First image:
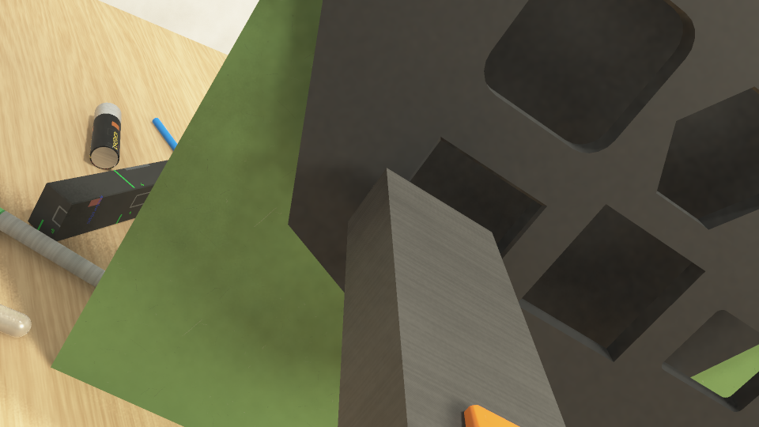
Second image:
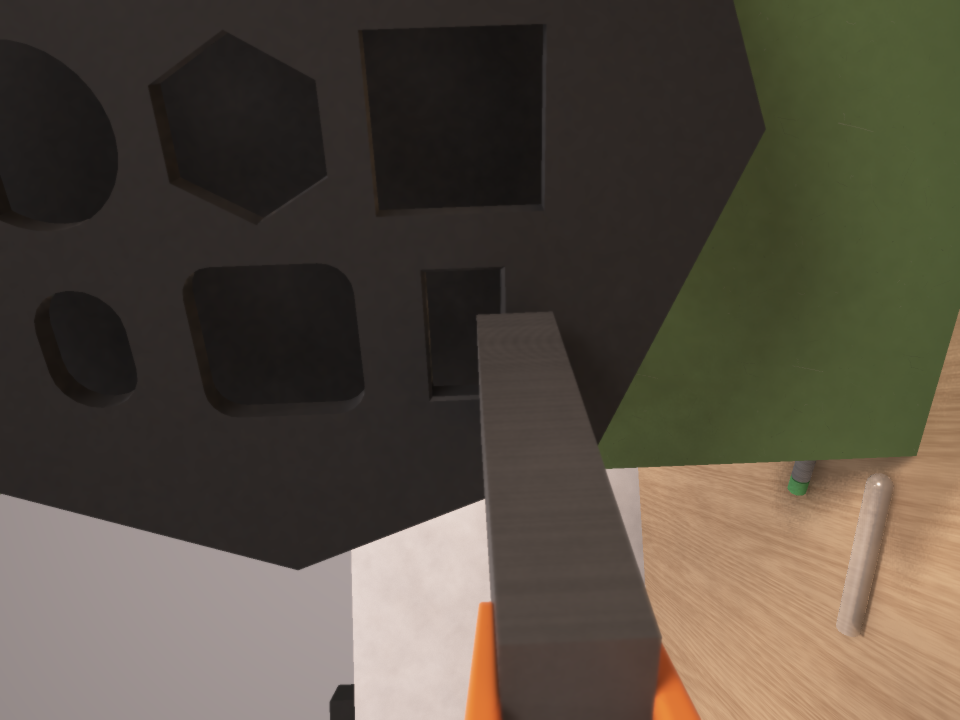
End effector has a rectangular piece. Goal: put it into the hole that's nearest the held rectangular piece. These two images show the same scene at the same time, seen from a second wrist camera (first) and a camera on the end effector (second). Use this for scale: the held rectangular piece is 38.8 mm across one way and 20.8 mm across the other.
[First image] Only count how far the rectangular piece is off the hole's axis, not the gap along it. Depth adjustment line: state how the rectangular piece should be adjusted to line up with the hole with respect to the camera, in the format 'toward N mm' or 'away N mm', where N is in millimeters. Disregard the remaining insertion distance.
toward 1 mm
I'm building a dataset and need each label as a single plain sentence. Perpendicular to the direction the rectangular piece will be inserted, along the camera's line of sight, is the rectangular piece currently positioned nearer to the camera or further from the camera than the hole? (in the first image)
It is positioned further from the camera.
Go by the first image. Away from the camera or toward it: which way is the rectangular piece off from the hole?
away
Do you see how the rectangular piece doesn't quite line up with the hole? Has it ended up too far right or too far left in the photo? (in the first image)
It's ended up too far left.
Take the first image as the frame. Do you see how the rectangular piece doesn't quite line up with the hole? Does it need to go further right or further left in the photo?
It needs to go further right.
